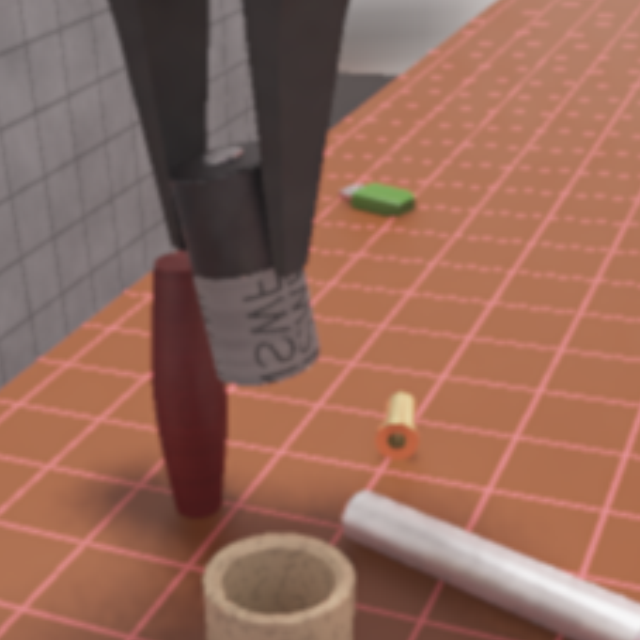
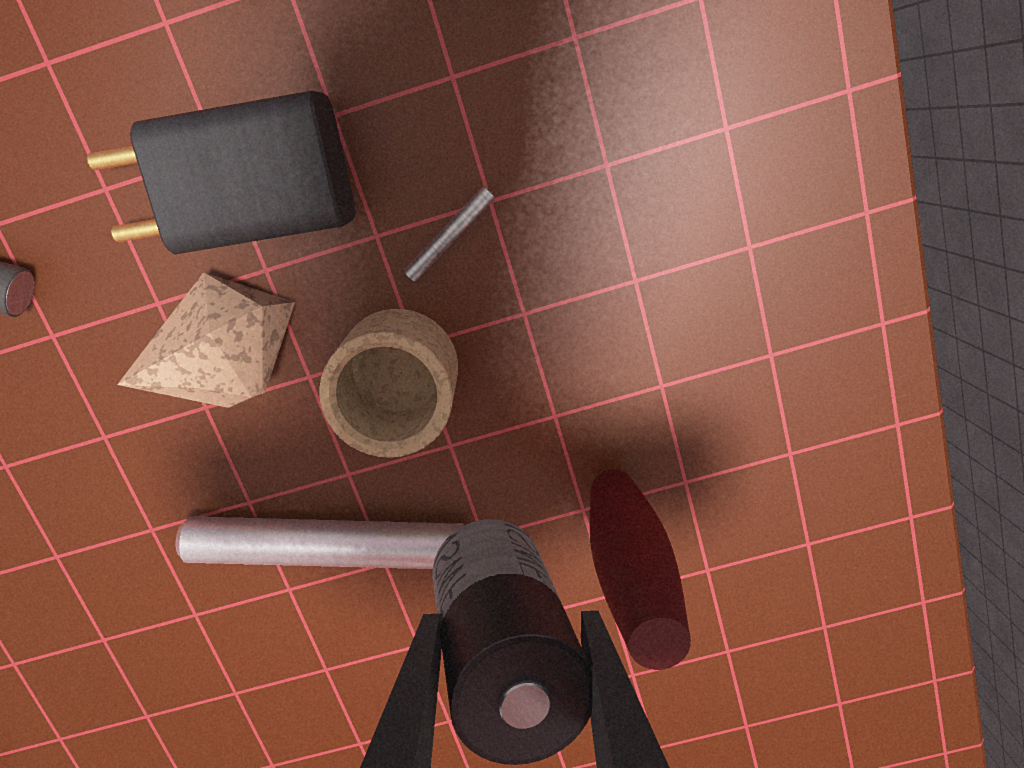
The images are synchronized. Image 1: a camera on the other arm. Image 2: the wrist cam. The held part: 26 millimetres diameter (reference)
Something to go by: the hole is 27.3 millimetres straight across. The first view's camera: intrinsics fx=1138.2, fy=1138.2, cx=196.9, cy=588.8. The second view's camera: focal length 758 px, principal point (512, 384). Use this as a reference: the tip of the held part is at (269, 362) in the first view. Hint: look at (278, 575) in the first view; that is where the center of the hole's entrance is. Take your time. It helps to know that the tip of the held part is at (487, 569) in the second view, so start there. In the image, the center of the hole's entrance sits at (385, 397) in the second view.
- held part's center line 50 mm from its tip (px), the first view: (224, 159)
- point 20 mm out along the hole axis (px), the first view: (275, 504)
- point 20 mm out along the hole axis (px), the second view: (373, 424)
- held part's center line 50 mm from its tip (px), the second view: (524, 702)
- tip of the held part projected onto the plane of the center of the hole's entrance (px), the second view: (489, 501)
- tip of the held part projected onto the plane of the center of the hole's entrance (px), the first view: (273, 482)
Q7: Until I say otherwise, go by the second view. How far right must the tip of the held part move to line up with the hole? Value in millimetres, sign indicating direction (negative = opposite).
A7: -33.4
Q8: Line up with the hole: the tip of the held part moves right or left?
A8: left
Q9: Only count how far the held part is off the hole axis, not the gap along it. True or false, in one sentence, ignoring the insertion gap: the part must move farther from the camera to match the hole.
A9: False, it must not move farther from the camera.
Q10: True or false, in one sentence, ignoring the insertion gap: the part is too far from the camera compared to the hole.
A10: True, it is too far from the camera.
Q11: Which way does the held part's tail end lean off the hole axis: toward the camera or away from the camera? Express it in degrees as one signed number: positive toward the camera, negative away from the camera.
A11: 7
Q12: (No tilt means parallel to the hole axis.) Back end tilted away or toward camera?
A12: toward
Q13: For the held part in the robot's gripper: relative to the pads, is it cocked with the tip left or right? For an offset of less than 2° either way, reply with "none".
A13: left
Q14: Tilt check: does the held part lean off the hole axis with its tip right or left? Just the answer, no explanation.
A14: left
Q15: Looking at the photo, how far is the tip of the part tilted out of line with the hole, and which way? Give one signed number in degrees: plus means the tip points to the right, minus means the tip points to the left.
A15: -7°
